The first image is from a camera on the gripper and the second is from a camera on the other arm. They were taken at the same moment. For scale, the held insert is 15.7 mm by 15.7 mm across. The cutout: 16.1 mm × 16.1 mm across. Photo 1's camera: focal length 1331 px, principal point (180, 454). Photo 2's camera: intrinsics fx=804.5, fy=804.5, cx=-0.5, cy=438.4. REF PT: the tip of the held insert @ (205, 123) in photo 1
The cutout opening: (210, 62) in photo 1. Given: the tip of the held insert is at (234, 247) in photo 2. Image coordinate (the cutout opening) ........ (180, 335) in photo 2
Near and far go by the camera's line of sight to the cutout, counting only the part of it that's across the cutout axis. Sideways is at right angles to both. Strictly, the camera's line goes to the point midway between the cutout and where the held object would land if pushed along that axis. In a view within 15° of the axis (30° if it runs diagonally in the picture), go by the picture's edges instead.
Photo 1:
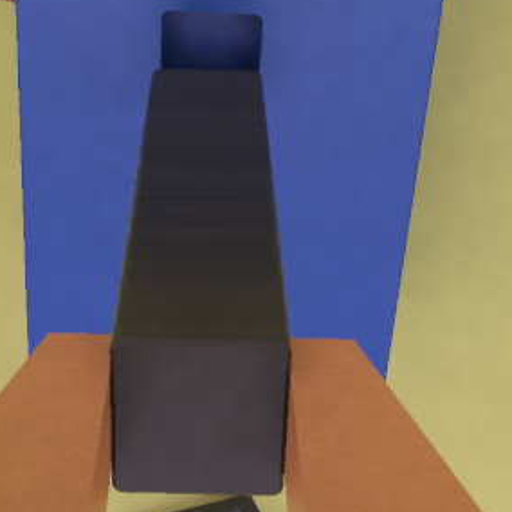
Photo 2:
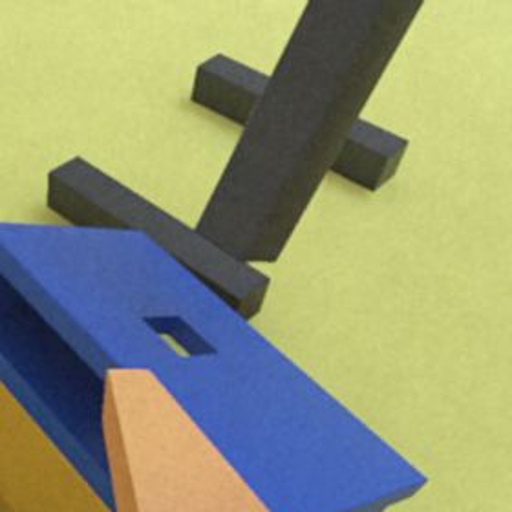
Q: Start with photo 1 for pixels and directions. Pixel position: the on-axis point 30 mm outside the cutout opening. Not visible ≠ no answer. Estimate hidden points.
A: (206, 135)
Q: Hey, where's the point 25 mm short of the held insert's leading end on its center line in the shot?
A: (204, 180)
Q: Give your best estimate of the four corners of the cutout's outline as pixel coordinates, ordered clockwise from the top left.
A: (161, 10), (263, 14), (256, 112), (158, 108)
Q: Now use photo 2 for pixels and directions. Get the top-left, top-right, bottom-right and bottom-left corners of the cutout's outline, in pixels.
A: (139, 317), (178, 315), (219, 353), (181, 357)
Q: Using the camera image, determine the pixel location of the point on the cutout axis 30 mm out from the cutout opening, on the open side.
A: (244, 232)
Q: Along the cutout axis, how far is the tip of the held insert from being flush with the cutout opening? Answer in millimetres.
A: 26 mm
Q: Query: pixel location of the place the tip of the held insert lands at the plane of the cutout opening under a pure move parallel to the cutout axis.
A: (179, 335)
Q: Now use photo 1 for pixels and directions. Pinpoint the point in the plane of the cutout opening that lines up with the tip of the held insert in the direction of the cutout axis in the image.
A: (209, 61)
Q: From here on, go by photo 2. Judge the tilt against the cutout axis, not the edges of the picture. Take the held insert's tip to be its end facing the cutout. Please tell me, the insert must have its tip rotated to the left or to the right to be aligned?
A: To the left.
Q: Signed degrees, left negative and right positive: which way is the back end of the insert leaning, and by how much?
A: -4°
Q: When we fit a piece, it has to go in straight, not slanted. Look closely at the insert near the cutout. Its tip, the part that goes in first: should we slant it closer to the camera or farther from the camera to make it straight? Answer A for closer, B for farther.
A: B
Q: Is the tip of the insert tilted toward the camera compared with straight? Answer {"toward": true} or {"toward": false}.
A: {"toward": true}
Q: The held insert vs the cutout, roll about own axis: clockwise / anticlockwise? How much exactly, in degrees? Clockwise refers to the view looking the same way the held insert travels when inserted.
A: anticlockwise, 2°
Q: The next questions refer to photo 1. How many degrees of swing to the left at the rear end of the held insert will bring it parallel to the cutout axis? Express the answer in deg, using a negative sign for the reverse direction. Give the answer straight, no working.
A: 1
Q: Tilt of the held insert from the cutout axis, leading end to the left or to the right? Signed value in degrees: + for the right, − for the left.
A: -1
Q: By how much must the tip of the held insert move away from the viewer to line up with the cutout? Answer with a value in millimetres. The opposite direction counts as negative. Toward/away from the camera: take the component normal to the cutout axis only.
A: 0
